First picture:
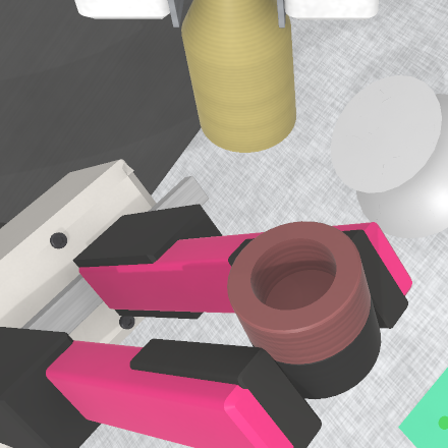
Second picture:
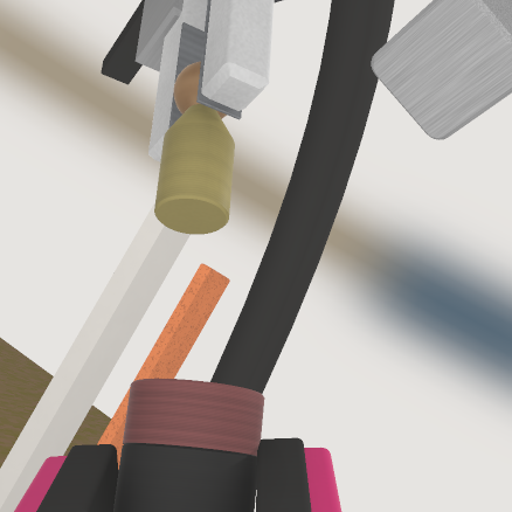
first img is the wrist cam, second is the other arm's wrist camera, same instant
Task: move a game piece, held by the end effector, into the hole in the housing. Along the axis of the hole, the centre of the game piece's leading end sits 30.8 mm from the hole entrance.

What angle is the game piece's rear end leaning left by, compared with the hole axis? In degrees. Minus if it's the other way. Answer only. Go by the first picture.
-9
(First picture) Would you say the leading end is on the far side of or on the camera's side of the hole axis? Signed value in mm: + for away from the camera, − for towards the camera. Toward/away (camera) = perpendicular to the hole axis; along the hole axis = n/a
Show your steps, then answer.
The first picture: leading end at [248, 118], hole at [293, 273]
The second picture: leading end at [191, 217], hole at [198, 389]
Let g be the gap along the axis, d the offset away from the first picture's camera, and s the offset to the right in the first picture
s ≈ 2.1 mm
In the first picture it looks 22.8 mm out along the axis: 0.62 g + 0.78 d - 0.01 s = 22.8
In the second picture it looks 30.8 mm out along the axis: 0.99 g + 0.09 d - 0.09 s = 30.8
Solving: g = 30.9 mm, d = 4.7 mm
=> 4.7
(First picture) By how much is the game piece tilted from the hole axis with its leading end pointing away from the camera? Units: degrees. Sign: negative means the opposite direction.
7
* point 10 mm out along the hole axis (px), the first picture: [278, 236]
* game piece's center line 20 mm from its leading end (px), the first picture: [233, 4]
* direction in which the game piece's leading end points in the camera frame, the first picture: [-0.01, 0.57, 0.82]
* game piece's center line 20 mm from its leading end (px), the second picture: [200, 128]
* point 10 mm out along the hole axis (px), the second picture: [204, 333]
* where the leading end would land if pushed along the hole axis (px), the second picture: [170, 385]
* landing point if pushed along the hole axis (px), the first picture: [297, 249]
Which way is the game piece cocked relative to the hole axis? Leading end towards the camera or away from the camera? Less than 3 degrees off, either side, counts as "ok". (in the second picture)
towards
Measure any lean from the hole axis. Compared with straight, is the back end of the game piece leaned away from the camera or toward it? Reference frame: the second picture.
Away from the camera
